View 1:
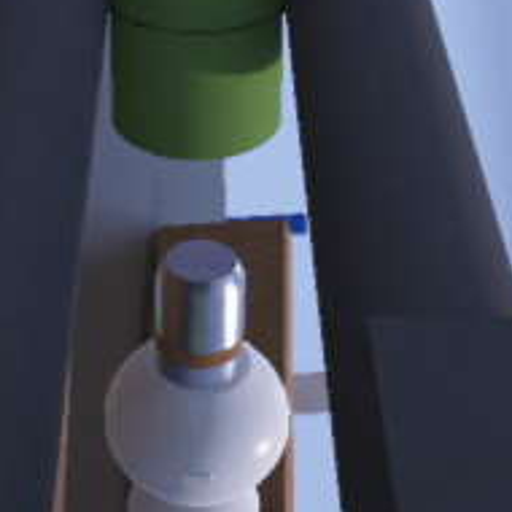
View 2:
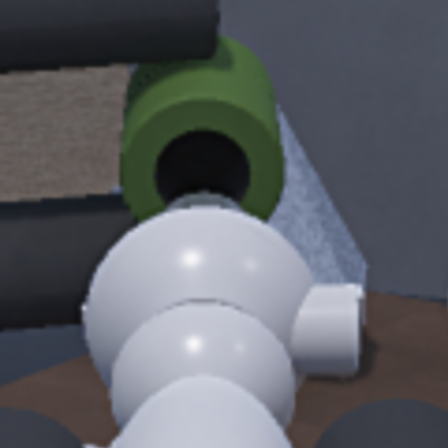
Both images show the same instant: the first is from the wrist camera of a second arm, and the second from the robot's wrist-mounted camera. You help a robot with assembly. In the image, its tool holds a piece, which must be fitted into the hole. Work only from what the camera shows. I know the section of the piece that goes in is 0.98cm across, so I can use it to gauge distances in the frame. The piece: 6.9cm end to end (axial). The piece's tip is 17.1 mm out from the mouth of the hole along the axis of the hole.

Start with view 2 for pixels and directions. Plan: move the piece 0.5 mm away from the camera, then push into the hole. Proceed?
Yes. It's already straight, so go ahead.
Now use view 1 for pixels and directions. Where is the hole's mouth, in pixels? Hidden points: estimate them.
(196,119)
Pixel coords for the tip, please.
(201,260)
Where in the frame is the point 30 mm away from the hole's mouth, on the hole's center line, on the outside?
(196,358)
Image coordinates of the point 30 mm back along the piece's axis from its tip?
(194,487)
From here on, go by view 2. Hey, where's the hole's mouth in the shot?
(202,175)
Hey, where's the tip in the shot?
(203,231)
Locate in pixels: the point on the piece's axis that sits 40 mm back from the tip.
(202,435)
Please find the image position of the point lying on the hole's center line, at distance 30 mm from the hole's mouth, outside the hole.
(206,289)
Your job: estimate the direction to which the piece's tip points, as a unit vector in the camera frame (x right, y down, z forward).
[0.02, -0.48, 0.88]
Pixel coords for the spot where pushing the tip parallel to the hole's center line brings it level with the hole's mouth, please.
(201,170)
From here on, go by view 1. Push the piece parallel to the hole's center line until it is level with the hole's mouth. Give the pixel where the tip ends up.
(201,119)
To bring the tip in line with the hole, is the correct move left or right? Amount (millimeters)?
Left, 0.5 mm
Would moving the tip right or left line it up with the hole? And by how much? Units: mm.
Left, 0.5 mm
